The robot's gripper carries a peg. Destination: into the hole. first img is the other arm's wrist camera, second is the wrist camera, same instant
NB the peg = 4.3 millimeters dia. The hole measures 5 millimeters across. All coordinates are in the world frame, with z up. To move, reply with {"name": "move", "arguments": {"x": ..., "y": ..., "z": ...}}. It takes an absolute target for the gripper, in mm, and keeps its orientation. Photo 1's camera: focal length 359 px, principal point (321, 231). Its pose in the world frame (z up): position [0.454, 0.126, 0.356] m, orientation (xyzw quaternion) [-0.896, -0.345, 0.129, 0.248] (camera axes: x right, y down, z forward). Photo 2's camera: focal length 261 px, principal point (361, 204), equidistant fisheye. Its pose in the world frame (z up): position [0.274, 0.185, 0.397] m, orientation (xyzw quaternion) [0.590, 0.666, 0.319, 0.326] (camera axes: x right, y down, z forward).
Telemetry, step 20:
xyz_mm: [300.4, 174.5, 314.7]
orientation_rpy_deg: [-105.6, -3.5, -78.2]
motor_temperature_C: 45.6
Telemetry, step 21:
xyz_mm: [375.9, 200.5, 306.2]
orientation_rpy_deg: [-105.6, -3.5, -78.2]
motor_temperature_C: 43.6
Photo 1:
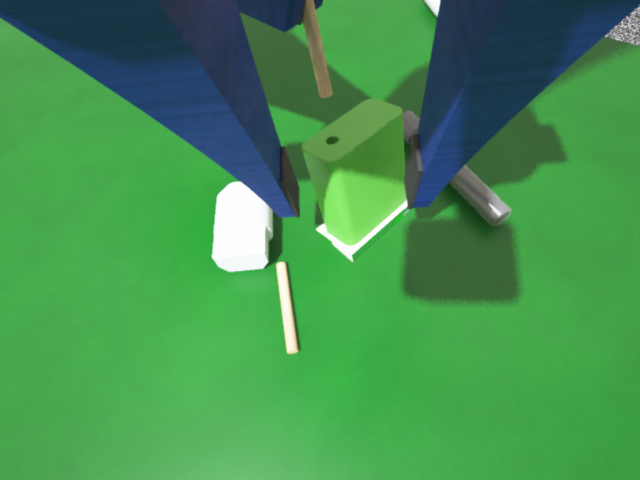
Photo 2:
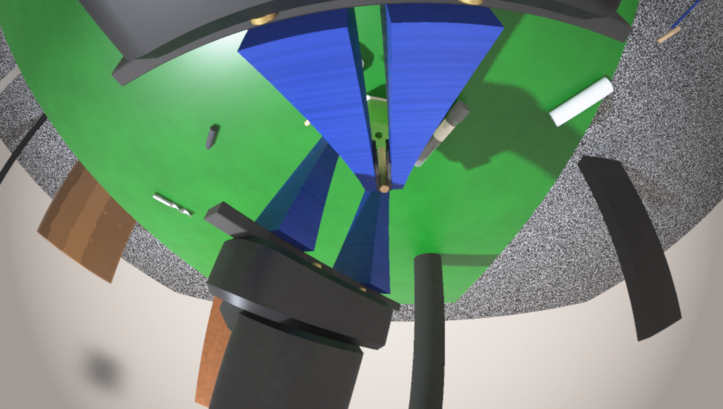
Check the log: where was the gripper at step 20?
[300.4, 174.5, 314.7]
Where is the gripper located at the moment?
[375.9, 200.5, 306.2]
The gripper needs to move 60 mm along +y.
{"name": "move", "arguments": {"x": 375.9, "y": 260.5, "z": 306.2}}
